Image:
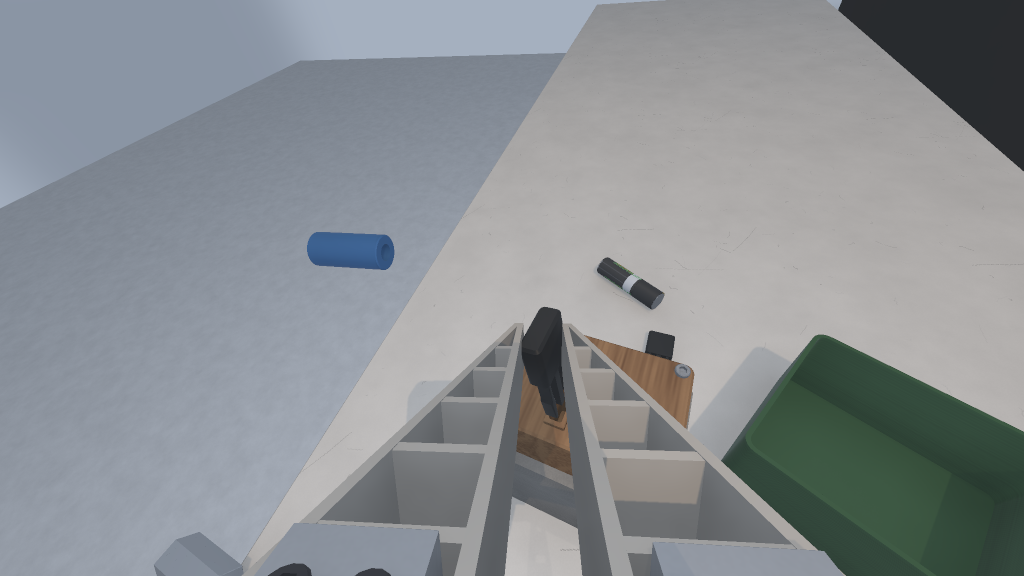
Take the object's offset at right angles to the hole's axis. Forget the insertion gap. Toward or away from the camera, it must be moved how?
Away from the camera
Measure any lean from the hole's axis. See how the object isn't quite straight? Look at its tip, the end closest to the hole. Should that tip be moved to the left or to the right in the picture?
Left
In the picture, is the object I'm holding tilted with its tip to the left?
No
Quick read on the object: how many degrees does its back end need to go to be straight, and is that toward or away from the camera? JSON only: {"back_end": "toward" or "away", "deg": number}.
{"back_end": "toward", "deg": 3}
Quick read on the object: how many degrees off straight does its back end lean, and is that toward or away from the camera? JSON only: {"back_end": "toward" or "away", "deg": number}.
{"back_end": "away", "deg": 3}
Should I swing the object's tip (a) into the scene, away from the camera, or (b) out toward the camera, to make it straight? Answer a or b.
a
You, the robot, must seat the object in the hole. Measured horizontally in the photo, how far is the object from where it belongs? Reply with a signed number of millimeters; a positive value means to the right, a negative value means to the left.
-1.5 mm
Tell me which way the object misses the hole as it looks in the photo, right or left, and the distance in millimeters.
Left, 1.5 millimeters
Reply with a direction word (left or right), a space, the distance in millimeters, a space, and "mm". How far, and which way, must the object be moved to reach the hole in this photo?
right 1.5 mm
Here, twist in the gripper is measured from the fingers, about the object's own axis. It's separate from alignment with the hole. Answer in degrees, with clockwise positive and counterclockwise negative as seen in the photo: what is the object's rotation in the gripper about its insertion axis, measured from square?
+24°
